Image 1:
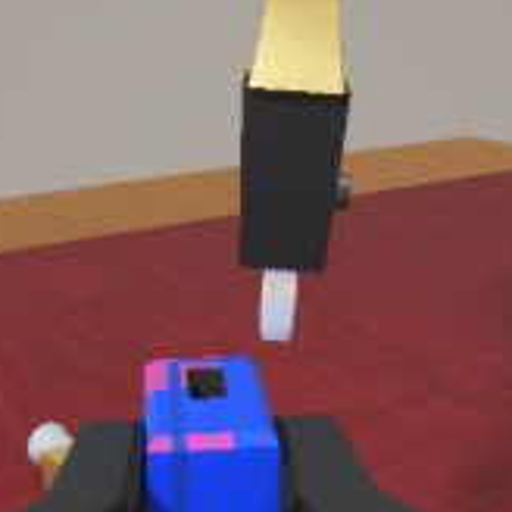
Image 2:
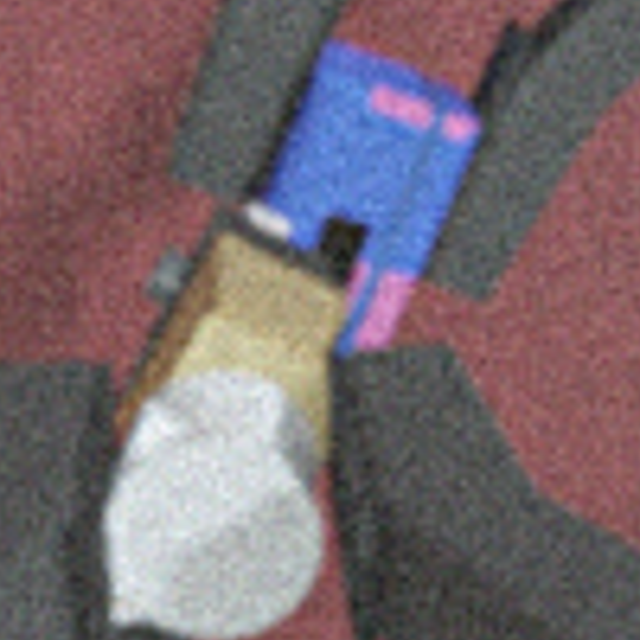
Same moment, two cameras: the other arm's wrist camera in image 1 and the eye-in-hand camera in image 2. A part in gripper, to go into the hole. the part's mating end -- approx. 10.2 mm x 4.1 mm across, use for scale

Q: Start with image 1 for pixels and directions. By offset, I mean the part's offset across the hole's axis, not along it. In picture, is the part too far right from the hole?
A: Yes

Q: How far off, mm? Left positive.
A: -9 mm

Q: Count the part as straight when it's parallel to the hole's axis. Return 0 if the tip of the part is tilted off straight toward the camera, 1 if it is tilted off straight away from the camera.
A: 1

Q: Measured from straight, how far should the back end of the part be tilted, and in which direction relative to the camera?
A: 2.7°, away from the camera

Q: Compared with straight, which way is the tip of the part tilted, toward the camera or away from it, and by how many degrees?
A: Away from the camera, 2.7°

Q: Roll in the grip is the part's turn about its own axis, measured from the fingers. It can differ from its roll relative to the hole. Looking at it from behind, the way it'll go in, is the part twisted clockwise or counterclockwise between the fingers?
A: clockwise

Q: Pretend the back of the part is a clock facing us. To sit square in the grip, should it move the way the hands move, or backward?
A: It should move backward, 30.4°.

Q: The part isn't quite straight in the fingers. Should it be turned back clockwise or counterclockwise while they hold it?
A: It should be turned back counterclockwise, 30.4 degrees.

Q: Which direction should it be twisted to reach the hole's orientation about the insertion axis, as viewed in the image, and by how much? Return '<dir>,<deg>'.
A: counterclockwise,7.2

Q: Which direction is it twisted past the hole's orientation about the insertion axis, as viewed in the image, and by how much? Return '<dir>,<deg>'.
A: clockwise,7.2

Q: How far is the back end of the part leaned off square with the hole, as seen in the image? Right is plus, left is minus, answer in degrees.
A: 4.9°

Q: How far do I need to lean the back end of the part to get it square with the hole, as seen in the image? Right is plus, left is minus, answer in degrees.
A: -4.9°

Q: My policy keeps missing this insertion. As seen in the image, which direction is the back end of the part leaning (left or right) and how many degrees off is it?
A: Right, 4.9 degrees
